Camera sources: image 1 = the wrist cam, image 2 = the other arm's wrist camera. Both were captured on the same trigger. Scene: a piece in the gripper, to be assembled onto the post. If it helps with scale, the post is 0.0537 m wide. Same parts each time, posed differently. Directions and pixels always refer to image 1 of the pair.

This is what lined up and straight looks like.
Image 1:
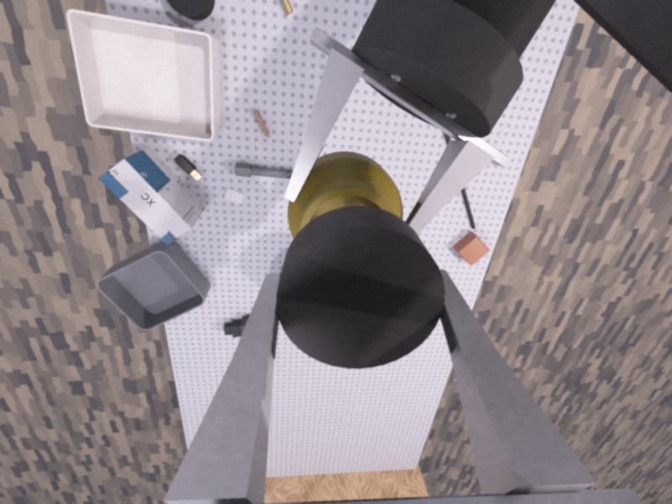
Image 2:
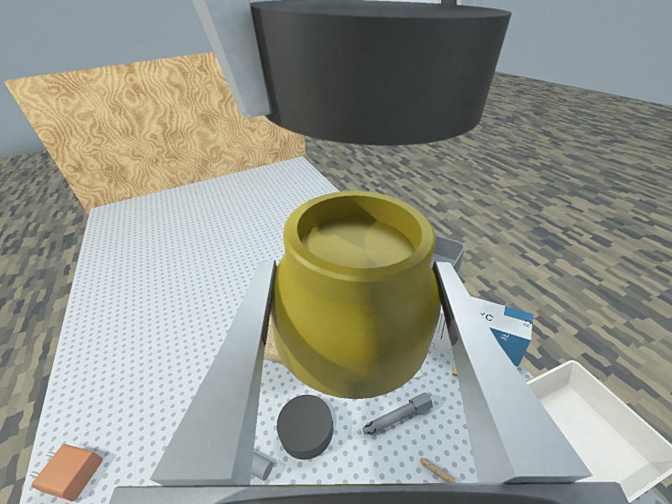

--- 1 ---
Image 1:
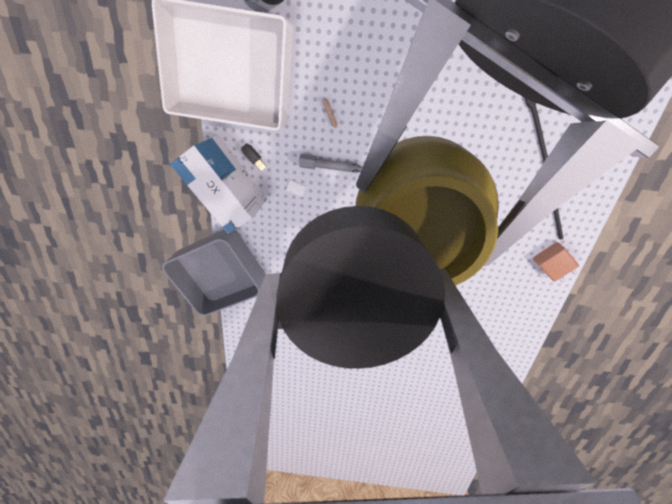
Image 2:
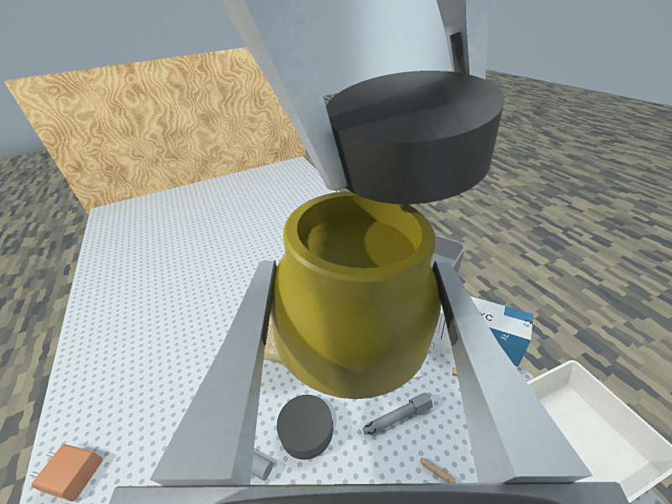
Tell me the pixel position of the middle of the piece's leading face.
(355, 274)

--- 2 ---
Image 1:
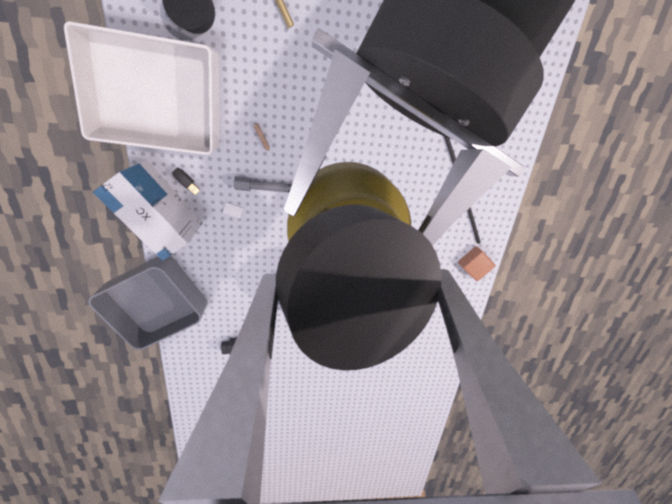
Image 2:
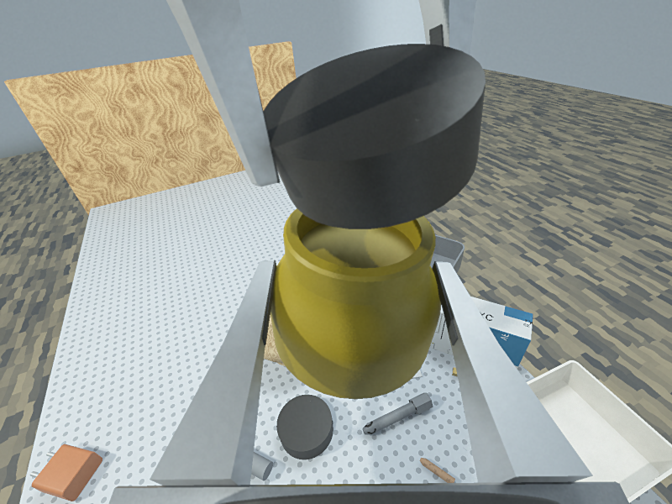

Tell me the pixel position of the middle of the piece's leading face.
(347, 275)
